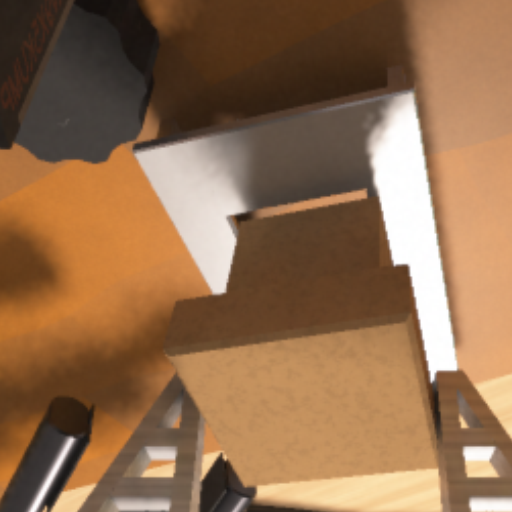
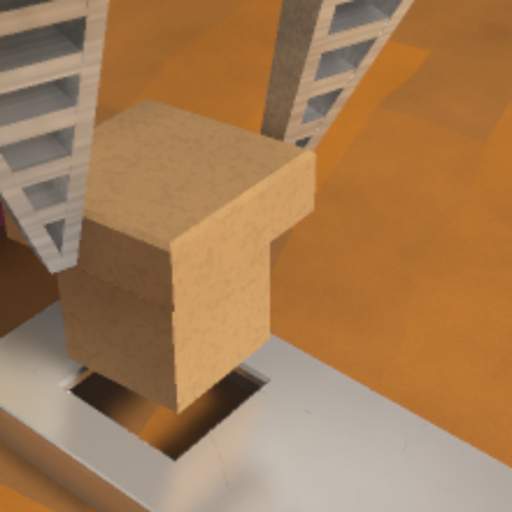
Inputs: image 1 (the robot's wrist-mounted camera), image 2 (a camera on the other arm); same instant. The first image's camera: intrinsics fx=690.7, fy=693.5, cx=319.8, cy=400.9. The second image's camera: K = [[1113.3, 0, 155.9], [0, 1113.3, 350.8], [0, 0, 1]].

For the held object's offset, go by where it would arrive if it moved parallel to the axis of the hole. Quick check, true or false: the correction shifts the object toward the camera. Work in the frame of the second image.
True
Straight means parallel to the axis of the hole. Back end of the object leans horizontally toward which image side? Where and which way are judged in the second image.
Left
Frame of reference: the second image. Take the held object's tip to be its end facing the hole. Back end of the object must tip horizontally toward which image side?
Right
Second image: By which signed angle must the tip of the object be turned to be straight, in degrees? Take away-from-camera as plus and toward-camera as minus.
+4.4°
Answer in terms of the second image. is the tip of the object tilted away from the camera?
no
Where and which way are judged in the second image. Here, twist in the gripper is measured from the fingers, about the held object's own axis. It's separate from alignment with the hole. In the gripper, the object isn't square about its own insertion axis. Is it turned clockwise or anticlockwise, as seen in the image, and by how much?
anticlockwise, 14.3°
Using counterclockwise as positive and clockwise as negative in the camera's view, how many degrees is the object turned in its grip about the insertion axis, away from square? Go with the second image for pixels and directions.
+14.3°
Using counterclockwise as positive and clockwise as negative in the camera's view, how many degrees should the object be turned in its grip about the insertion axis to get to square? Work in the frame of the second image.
-14.3°
